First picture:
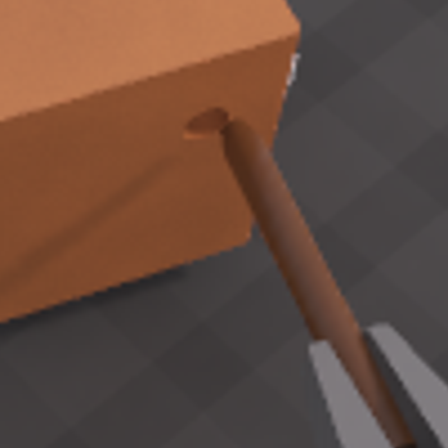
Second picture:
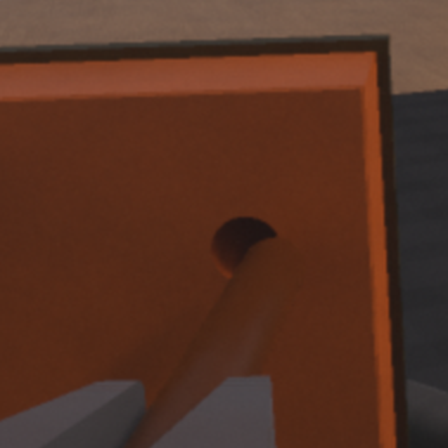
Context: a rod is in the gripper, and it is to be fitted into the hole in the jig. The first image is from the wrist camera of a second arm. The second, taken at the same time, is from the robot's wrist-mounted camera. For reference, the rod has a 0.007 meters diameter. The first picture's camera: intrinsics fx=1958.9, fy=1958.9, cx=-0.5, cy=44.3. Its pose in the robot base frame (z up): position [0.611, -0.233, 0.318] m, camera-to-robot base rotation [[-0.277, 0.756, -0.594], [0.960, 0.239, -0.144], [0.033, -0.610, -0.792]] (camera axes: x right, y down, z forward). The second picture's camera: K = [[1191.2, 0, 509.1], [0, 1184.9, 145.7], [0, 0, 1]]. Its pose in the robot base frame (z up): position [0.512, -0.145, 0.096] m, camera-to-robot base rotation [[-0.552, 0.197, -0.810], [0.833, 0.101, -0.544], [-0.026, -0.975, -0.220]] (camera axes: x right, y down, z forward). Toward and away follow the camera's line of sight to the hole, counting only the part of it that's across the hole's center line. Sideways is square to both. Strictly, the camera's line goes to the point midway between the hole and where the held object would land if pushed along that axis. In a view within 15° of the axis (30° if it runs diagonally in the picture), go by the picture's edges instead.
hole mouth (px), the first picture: (206, 123)
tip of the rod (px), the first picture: (233, 127)
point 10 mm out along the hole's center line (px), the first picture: (231, 171)
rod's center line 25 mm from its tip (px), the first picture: (294, 251)
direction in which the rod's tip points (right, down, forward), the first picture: [-0.32, -0.76, 0.57]
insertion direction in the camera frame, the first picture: [-0.36, -0.75, 0.56]
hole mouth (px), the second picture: (246, 249)
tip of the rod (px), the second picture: (280, 256)
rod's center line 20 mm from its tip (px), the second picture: (246, 319)
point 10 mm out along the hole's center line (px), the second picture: (232, 278)
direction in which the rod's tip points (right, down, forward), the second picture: [-0.02, -0.22, 0.98]
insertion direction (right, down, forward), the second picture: [-0.06, -0.22, 0.97]
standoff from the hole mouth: 1.9 mm
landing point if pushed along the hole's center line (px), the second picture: (282, 251)
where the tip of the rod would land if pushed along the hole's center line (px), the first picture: (228, 118)
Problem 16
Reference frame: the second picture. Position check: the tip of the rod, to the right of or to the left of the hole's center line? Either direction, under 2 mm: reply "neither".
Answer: right
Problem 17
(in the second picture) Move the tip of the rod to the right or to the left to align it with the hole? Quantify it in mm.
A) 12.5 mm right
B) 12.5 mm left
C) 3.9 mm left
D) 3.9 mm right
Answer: C
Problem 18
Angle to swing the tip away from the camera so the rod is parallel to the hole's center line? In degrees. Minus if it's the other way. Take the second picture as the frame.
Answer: 1
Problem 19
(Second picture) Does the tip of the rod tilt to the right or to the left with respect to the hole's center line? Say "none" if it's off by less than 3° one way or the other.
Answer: none
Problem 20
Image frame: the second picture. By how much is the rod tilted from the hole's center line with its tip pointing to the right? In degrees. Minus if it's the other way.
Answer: 2
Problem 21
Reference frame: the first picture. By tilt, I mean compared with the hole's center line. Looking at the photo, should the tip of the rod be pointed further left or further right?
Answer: It should be pointed further left.
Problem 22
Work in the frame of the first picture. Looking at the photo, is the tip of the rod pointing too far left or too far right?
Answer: It's pointing too far right.
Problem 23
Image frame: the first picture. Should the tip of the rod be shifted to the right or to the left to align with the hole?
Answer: left
